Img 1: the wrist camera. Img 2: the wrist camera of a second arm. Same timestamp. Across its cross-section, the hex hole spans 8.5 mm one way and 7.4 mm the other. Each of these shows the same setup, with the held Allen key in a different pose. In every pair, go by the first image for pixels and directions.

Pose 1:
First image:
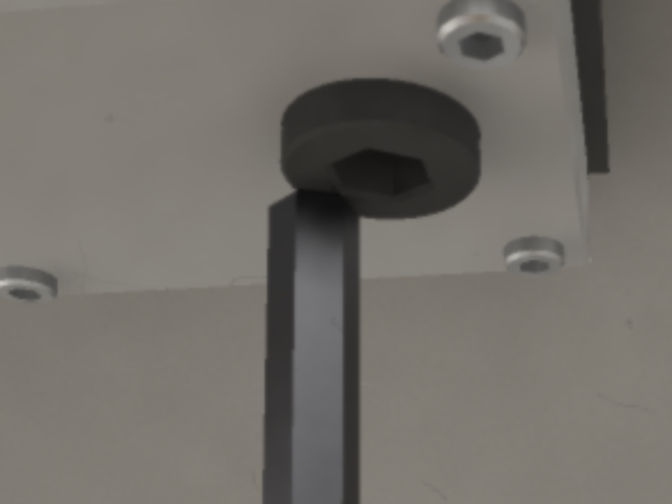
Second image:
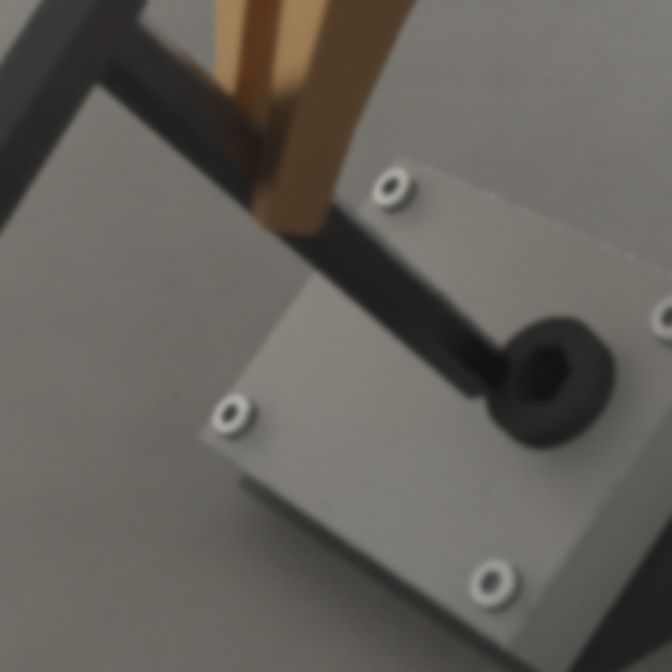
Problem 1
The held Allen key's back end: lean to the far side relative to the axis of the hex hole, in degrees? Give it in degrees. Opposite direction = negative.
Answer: 0

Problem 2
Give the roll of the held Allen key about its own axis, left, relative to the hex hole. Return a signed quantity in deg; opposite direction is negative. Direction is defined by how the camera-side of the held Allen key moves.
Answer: 6

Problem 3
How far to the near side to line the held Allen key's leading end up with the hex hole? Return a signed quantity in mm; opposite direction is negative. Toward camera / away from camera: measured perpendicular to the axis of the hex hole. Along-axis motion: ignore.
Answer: 4.9

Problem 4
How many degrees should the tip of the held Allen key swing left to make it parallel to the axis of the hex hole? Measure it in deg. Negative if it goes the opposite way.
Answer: -1
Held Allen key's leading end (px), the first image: (314, 206)
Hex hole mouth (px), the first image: (381, 177)
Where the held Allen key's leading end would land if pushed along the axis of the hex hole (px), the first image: (315, 201)

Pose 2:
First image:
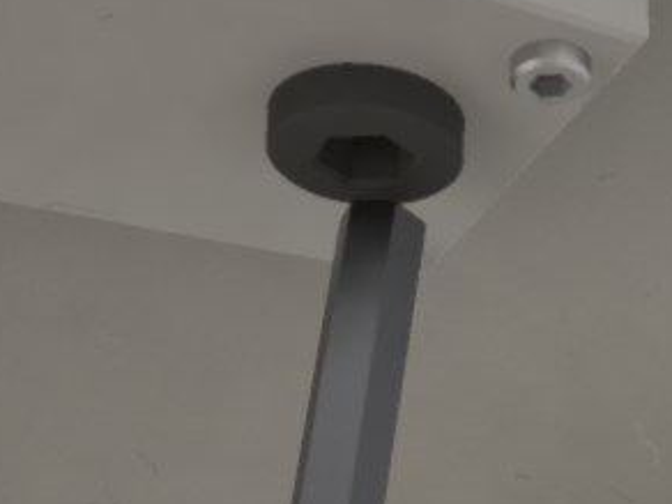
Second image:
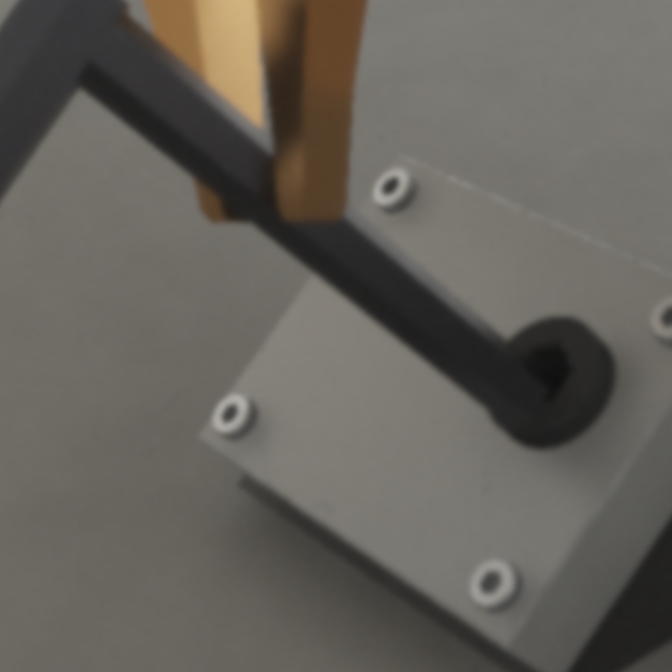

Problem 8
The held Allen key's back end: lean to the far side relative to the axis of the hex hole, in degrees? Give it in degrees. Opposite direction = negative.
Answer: -1

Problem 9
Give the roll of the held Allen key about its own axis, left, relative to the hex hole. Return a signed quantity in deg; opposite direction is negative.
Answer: 2

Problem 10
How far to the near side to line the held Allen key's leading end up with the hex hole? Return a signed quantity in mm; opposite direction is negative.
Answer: 4.7

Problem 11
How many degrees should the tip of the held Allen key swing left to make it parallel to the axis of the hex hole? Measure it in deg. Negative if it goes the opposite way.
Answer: 7
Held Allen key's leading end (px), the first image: (383, 217)
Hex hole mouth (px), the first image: (365, 162)
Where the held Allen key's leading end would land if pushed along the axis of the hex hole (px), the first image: (384, 190)

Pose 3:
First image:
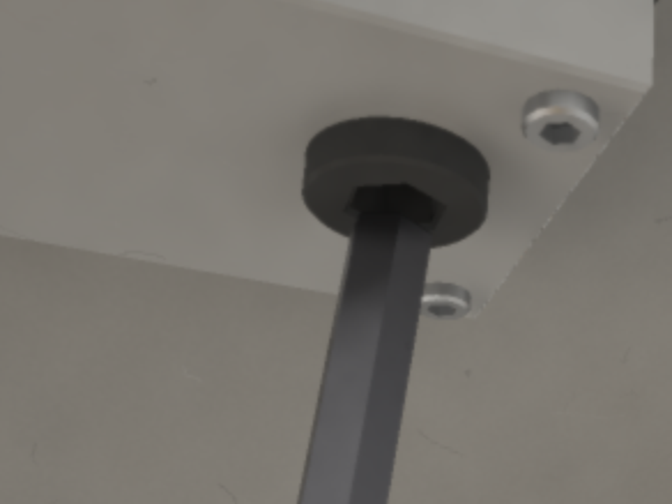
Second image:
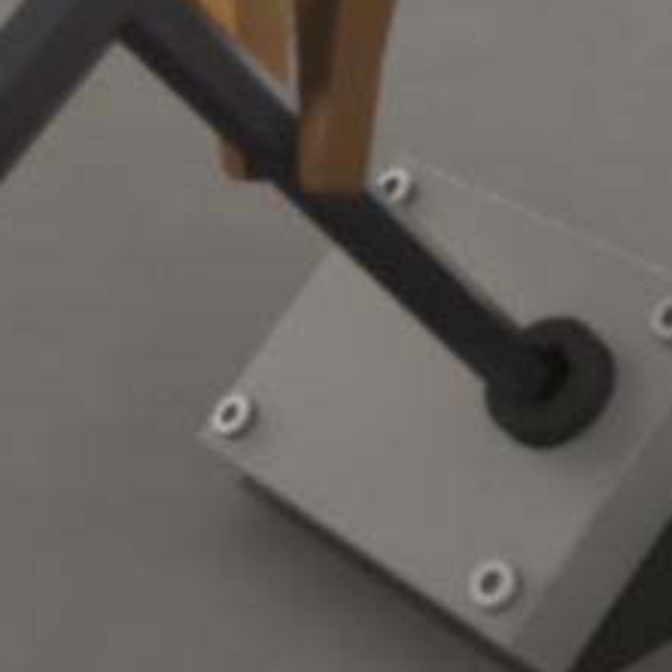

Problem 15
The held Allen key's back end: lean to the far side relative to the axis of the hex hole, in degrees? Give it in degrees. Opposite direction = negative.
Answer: -3

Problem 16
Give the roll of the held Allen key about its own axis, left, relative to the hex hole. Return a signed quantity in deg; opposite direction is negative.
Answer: -1

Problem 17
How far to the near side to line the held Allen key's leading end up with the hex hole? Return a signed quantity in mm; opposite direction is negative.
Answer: 1.7

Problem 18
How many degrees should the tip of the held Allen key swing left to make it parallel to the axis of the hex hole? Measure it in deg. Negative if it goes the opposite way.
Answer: 5
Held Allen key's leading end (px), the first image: (392, 230)
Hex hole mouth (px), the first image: (395, 209)
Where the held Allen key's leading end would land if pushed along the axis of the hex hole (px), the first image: (393, 218)

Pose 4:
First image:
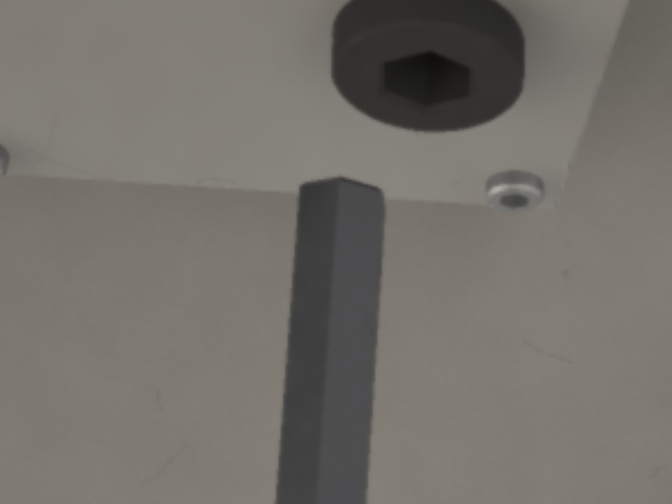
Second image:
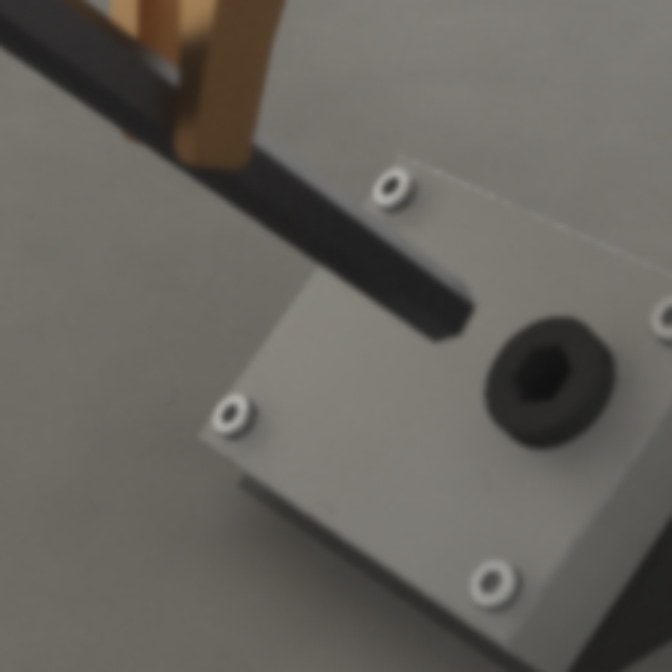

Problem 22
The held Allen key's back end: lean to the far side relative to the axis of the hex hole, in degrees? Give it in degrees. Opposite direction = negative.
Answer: 5

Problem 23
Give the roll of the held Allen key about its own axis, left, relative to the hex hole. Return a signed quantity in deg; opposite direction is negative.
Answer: 3

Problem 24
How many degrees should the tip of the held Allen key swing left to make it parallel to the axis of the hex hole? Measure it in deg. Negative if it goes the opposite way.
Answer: 2
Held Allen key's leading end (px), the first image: (343, 192)
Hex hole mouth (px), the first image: (428, 84)
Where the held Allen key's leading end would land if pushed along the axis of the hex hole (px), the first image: (348, 82)
